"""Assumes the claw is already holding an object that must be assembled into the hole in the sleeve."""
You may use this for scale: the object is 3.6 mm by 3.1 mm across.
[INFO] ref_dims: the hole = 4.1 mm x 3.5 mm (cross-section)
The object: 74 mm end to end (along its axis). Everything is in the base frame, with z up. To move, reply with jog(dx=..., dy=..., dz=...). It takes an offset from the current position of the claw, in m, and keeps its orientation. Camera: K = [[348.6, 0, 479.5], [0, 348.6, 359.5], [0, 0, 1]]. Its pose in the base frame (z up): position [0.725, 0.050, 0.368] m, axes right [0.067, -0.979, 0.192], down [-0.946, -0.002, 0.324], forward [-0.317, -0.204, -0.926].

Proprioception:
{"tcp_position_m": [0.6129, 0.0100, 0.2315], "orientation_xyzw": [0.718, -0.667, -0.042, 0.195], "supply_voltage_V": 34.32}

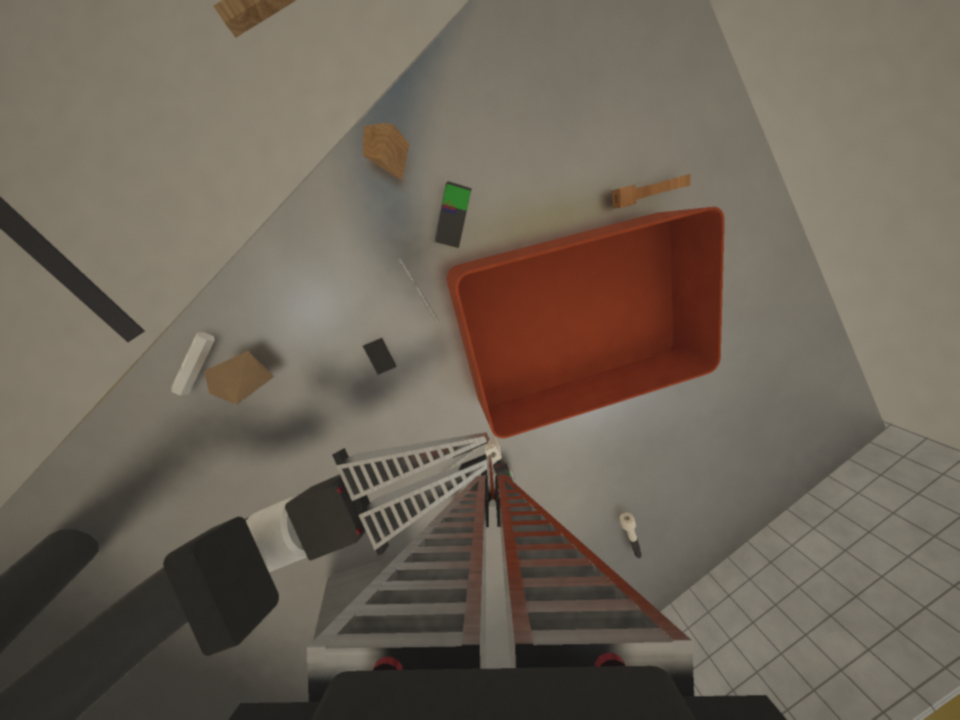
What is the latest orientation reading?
[0.718, -0.667, -0.042, 0.195]

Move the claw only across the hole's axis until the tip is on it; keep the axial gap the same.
jog(dx=-0.0006, dy=-0.0027, dz=0.0009)

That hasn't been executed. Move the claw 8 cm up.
jog(dx=0.0000, dy=0.0000, dz=0.0800)
